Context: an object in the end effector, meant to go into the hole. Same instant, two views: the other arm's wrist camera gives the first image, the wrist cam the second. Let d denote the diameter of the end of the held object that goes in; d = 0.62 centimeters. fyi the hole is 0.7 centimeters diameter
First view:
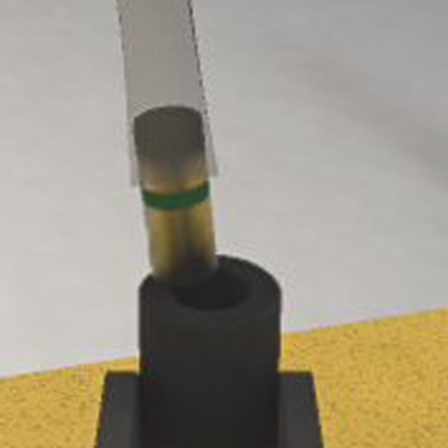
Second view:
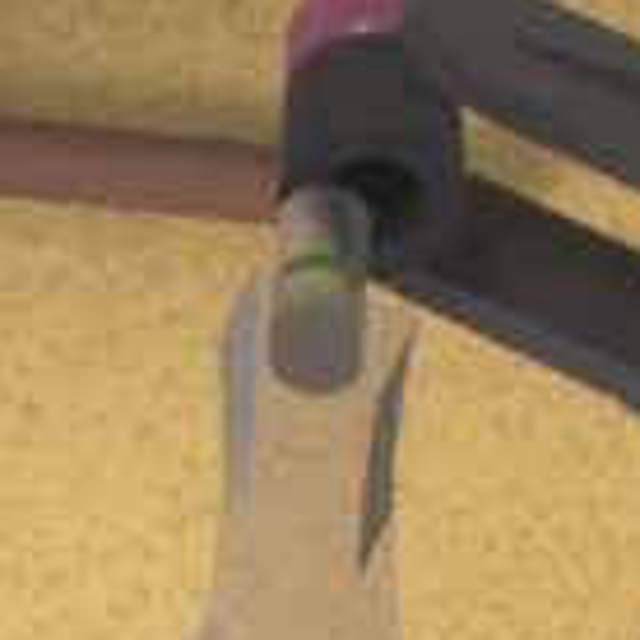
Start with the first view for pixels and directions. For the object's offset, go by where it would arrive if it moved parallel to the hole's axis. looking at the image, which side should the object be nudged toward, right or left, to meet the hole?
right
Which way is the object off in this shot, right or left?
It's off to the left.
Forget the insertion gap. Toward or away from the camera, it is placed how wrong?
Too far away from the camera
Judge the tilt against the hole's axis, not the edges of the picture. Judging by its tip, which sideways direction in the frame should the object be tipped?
Left
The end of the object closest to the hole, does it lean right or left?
It leans right.
